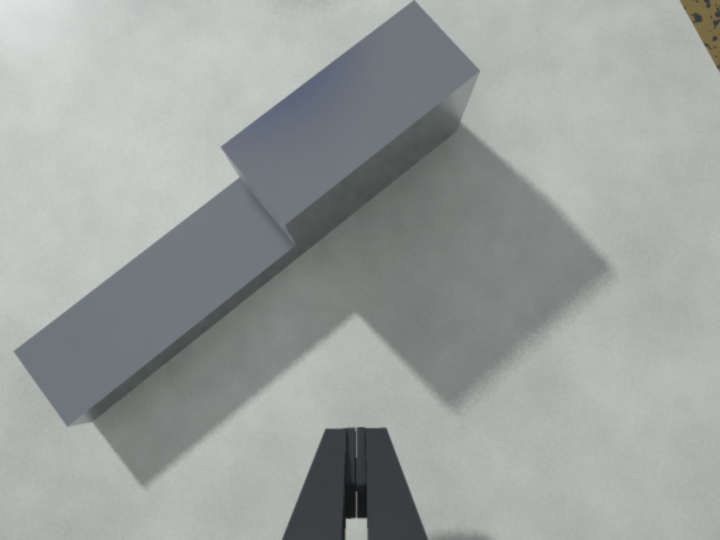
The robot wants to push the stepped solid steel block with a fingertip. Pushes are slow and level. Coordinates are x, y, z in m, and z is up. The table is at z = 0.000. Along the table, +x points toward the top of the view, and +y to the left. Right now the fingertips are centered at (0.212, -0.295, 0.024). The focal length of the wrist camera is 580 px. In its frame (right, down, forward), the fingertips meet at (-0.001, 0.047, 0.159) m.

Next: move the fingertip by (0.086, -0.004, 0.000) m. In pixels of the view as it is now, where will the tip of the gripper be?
(370, 144)

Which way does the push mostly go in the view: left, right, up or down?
up

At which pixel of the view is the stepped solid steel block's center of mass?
(291, 191)

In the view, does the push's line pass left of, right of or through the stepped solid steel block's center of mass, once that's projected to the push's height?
Right of it

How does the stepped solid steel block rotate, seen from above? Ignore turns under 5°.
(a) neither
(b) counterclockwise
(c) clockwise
b
